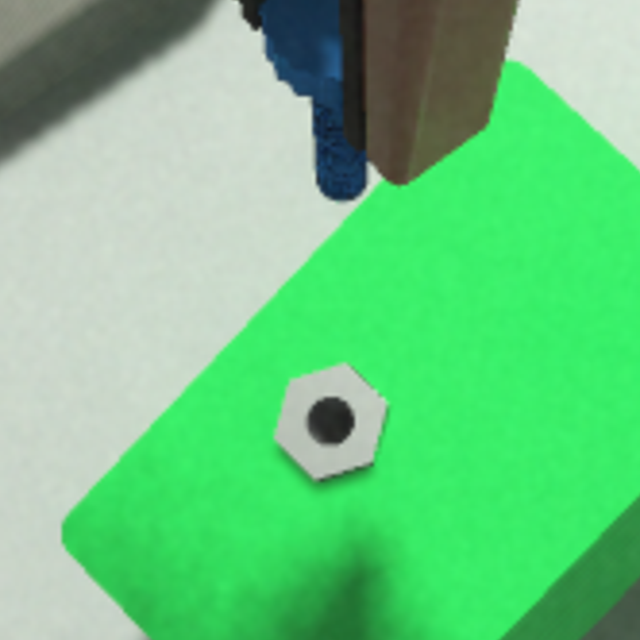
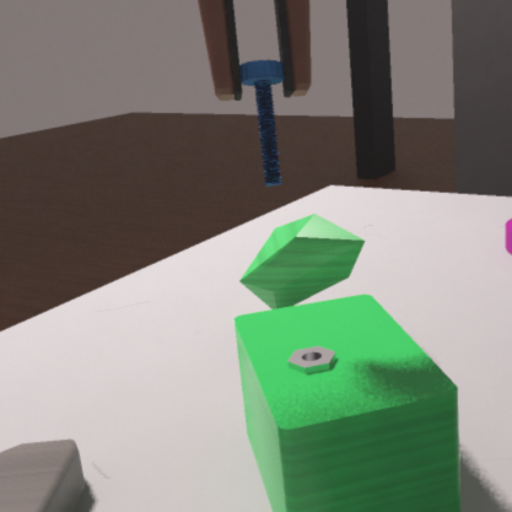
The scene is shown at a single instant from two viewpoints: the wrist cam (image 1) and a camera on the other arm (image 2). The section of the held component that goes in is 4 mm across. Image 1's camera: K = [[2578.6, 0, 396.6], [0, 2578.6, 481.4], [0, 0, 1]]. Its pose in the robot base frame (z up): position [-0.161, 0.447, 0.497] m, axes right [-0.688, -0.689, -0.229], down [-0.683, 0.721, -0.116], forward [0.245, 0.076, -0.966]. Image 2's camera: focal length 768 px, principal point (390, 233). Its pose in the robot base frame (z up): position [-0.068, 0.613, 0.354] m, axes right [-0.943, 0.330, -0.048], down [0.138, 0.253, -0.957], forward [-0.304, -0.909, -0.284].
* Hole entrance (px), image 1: (330, 421)
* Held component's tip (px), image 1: (342, 178)
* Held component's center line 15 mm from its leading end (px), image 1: (338, 90)
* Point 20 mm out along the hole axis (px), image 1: (266, 386)
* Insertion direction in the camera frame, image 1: [0.23, 0.12, 0.97]
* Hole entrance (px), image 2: (311, 356)
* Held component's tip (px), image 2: (273, 184)
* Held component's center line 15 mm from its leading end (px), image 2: (266, 116)
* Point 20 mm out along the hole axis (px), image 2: (304, 268)
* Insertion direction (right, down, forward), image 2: [0.05, 0.96, 0.28]
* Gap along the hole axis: 34.7 mm
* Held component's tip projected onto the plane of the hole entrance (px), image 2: (286, 330)
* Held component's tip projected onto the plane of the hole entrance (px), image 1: (442, 270)

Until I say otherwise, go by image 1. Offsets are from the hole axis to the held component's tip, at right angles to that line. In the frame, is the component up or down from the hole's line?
It's up from the line in the frame.

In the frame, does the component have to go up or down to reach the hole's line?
It has to go down in the frame.

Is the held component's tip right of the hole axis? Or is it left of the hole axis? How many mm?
10.0 mm right

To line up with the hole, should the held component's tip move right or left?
Left

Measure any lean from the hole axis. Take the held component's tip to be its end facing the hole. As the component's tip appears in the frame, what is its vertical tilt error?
Tip tilted down

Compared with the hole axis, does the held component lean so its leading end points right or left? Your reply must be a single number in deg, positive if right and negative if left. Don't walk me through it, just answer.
-13

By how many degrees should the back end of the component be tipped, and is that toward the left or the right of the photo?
13°, toward the left.

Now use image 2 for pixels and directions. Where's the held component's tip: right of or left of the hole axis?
Left

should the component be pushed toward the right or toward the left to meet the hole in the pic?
toward the right
